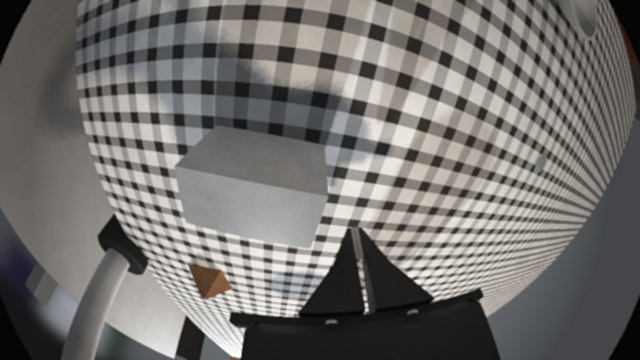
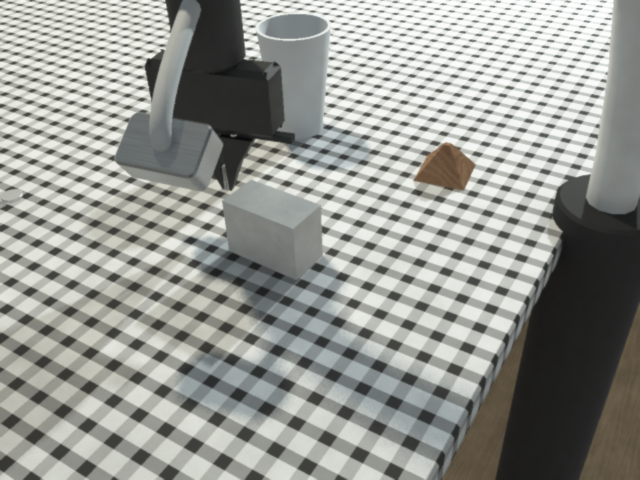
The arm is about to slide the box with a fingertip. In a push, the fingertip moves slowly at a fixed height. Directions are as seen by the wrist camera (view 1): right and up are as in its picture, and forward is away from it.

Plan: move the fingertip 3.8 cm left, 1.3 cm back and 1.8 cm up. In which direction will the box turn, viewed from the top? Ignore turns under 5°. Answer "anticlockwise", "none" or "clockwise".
none

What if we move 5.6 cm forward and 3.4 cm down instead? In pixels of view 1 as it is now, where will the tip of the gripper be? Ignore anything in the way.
[343, 251]

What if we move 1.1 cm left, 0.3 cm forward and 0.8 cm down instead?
[334, 240]

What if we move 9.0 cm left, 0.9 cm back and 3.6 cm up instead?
[208, 171]
